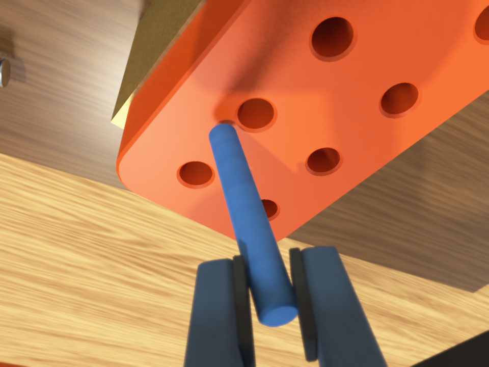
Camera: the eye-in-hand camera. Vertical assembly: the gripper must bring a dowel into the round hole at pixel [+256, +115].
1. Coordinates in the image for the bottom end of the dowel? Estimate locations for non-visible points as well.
(222, 134)
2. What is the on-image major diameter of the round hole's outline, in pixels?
37 px
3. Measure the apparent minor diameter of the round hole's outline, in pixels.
30 px
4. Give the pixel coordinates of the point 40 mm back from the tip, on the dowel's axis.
(269, 283)
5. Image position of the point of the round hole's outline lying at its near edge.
(255, 100)
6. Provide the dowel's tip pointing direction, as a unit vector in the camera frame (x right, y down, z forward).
[-0.22, -0.65, 0.72]
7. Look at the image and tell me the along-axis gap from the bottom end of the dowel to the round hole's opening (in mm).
3.4 mm
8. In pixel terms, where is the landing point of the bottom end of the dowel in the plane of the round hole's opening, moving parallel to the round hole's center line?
(221, 125)
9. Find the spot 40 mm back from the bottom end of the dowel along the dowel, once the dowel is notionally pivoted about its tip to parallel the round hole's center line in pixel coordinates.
(229, 294)
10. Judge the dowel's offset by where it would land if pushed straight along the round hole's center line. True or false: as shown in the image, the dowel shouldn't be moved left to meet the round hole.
True
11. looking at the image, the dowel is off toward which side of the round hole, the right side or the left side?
the left side
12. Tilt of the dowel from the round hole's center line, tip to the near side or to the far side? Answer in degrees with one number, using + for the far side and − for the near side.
2
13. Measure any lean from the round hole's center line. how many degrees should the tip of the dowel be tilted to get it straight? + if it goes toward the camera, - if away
+2°
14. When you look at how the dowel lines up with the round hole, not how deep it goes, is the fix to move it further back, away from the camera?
No
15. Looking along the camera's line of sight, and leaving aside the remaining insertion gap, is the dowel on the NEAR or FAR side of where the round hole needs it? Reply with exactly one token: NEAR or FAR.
FAR
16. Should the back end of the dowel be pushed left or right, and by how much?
Left, 9°
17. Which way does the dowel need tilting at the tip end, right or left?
Right
